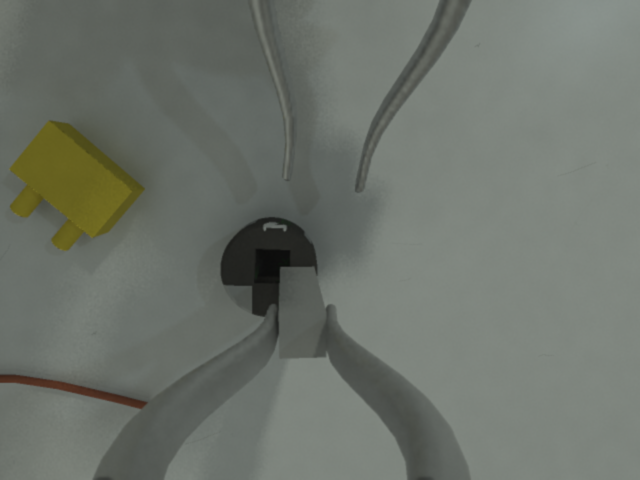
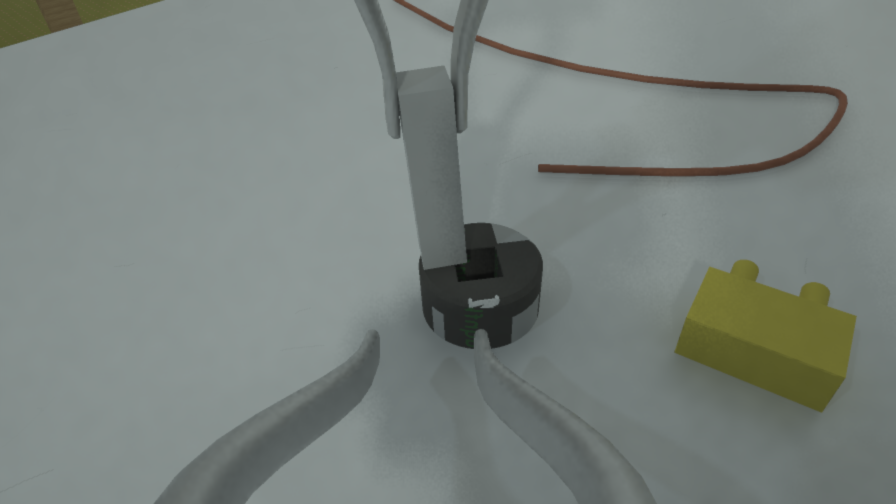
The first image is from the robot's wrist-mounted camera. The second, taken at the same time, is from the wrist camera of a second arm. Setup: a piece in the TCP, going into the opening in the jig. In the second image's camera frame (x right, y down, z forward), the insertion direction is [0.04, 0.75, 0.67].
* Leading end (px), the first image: (297, 283)
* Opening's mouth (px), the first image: (272, 266)
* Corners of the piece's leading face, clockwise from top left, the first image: (280, 267), (314, 266), (314, 299), (280, 300)
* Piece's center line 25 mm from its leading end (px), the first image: (299, 300)
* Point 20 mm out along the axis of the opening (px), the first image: (269, 277)
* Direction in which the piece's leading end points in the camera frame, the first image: [-0.07, -0.17, 0.98]
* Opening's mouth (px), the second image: (477, 263)
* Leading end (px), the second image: (442, 252)
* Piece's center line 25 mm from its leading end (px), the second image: (435, 192)
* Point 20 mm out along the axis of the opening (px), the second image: (476, 216)
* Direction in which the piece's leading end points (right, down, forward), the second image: [0.08, 0.75, 0.66]
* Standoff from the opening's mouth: 0.6 mm
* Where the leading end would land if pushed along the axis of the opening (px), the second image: (442, 253)
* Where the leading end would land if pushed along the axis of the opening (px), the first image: (297, 283)
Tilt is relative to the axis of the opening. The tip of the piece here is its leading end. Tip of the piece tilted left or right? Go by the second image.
Right
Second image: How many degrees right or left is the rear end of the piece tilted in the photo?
2° left.
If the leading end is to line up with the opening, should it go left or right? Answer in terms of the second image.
Right
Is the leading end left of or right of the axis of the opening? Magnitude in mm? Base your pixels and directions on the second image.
11.8 mm left
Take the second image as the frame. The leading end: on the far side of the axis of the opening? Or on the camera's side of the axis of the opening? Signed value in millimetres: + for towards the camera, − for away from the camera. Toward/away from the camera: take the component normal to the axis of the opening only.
-5.6
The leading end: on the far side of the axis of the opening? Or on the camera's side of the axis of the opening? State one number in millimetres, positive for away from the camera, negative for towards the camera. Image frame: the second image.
5.6
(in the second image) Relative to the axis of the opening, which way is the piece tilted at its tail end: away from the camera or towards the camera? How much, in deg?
1° away
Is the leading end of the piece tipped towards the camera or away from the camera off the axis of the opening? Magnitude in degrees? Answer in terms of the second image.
1° towards
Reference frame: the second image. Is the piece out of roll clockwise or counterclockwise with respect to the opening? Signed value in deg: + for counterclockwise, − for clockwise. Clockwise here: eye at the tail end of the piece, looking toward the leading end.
2
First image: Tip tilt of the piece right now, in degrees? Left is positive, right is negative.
+2°
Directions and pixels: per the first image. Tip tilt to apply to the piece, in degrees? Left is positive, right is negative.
-2°
